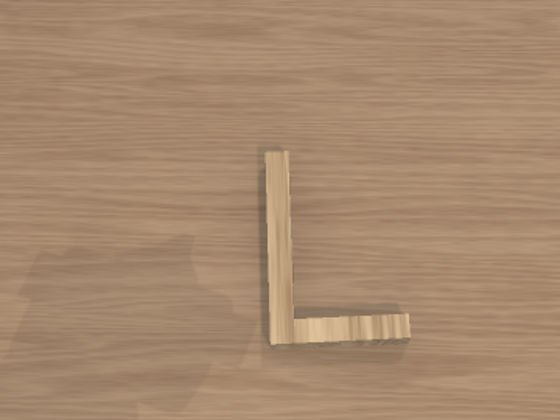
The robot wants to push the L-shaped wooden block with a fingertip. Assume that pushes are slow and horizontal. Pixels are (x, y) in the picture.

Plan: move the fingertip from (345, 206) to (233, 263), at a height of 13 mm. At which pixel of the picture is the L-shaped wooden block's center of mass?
(305, 277)

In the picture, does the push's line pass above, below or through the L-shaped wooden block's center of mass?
Above it

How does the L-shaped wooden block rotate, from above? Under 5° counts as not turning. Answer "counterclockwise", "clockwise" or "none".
counterclockwise
